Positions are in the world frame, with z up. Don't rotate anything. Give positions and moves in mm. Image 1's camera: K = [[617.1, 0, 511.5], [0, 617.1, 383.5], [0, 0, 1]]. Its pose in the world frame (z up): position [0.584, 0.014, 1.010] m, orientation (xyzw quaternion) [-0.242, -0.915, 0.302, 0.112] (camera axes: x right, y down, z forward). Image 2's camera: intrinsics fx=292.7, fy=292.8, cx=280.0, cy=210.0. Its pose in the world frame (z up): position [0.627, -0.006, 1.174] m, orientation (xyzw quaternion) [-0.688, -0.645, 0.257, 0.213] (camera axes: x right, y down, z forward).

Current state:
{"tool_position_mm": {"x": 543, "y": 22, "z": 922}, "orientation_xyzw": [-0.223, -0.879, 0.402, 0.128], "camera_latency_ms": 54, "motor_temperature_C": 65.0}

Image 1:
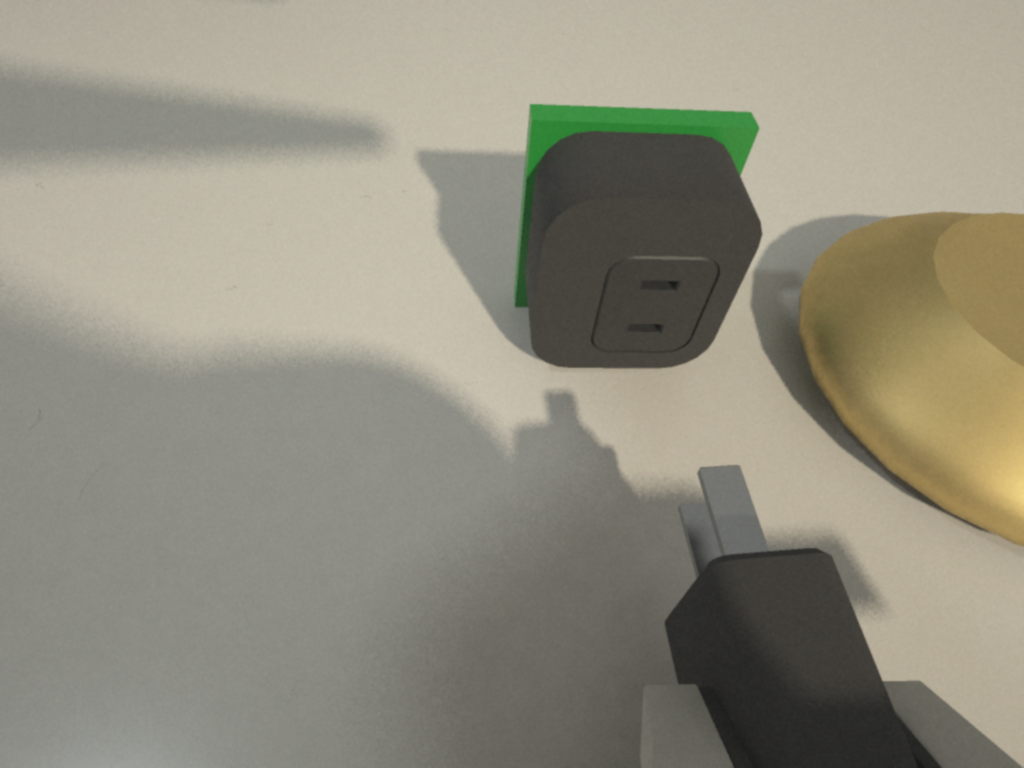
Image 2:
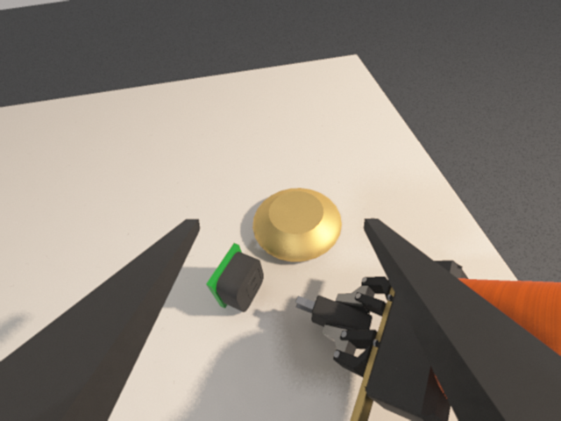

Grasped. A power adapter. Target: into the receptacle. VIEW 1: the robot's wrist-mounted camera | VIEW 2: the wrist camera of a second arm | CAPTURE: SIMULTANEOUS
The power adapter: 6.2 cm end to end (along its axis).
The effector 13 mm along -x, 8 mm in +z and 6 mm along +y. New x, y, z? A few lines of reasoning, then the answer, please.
Now at {"x": 543, "y": 22, "z": 922}
Move by {"x": -13, "y": 6, "z": 8}
x: 543 - 13 = 530
y: 22 + 6 = 28
z: 922 + 8 = 930
=> {"x": 530, "y": 28, "z": 930}

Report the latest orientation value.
[-0.223, -0.879, 0.402, 0.128]
